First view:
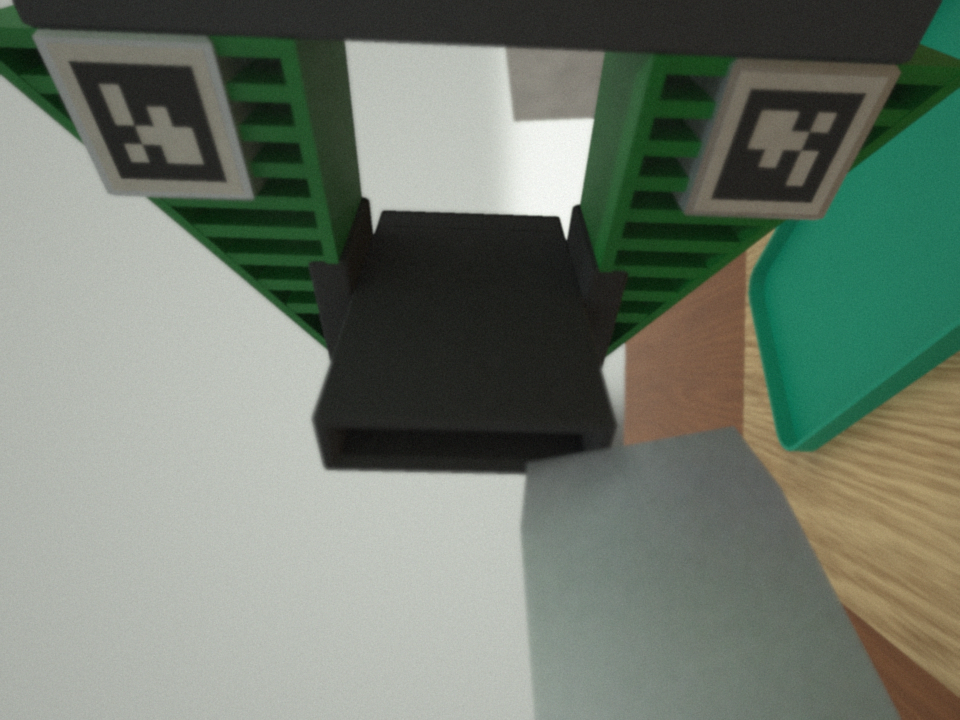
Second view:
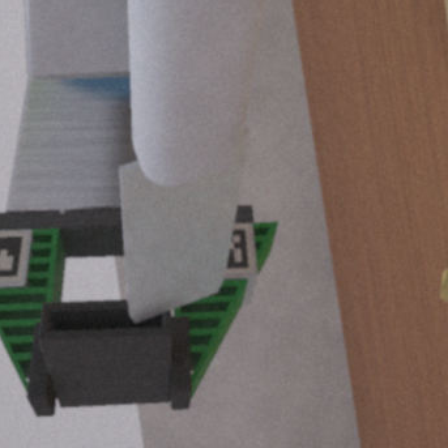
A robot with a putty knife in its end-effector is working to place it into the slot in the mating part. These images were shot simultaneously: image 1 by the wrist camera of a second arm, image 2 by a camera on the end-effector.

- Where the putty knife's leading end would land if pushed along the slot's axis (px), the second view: [176, 307]
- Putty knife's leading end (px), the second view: [176, 306]

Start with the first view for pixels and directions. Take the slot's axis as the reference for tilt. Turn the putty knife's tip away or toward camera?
away

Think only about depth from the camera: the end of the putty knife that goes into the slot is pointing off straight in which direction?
Toward the camera
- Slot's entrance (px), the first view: [464, 449]
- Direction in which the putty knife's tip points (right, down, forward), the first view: [-0.01, -0.67, 0.74]
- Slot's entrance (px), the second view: [106, 317]
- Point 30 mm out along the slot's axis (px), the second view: [98, 262]

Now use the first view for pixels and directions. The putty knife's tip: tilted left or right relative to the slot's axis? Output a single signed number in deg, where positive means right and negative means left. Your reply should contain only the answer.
0
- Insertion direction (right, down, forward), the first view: [0.00, -0.64, 0.77]

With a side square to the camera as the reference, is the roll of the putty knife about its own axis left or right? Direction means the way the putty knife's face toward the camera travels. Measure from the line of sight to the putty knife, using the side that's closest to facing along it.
Right

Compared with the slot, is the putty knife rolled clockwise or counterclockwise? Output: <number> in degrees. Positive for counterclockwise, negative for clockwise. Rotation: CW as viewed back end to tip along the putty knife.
18

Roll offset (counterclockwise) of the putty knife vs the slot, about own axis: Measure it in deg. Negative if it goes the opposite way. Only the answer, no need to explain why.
18
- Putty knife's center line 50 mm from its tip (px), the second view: [182, 211]
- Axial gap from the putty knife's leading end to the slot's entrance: 0.6 mm
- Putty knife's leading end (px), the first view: [627, 446]
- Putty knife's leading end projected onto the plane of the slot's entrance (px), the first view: [625, 442]
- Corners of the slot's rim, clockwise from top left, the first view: [333, 432], [595, 438], [587, 466], [339, 460]

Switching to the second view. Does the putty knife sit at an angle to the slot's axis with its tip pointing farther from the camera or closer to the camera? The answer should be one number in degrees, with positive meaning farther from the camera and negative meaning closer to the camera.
2

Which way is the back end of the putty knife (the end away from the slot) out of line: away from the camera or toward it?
Toward it
